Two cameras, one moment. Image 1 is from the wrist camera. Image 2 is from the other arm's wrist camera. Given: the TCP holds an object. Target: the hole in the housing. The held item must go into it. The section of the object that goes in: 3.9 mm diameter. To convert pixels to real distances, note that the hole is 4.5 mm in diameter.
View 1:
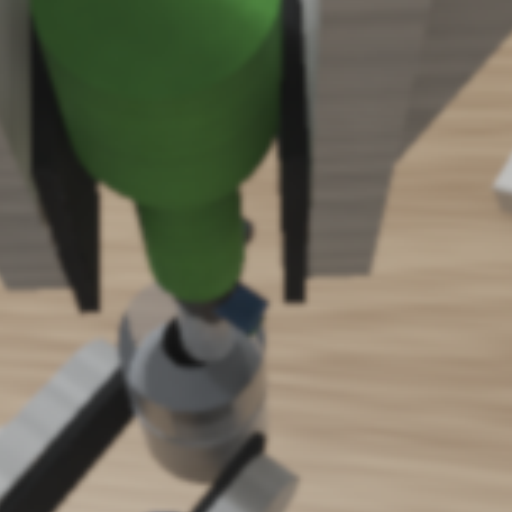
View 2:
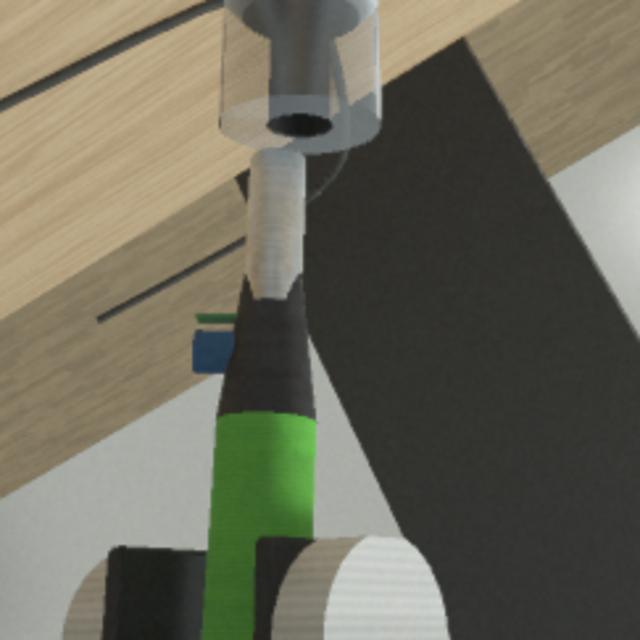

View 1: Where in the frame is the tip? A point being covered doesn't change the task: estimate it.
(208, 337)
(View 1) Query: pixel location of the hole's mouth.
(191, 340)
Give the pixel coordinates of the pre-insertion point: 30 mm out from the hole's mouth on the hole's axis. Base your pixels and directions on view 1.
(162, 172)
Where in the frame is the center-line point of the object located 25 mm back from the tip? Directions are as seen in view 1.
(190, 214)
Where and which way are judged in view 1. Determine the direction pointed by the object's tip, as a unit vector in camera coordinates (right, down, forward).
[0.02, 0.26, 0.97]
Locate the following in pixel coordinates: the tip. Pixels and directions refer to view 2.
(278, 157)
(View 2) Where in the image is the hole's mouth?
(299, 126)
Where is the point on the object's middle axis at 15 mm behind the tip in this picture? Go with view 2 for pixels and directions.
(268, 374)
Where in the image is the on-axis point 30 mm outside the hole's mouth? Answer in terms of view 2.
(294, 594)
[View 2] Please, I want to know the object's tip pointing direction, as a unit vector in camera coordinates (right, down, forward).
[0.02, -0.88, 0.48]
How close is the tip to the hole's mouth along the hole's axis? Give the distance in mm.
2.2 mm
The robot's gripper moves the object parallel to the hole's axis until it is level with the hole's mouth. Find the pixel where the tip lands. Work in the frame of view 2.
(279, 128)
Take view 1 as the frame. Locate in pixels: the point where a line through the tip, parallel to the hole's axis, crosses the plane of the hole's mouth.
(210, 346)
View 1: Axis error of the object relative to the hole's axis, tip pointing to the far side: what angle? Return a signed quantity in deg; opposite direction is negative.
+2
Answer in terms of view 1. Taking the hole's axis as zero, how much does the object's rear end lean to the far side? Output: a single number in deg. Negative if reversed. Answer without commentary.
-2
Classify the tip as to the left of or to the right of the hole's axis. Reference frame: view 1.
right
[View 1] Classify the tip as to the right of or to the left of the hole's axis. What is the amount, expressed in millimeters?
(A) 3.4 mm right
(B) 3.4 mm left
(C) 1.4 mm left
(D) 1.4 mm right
D
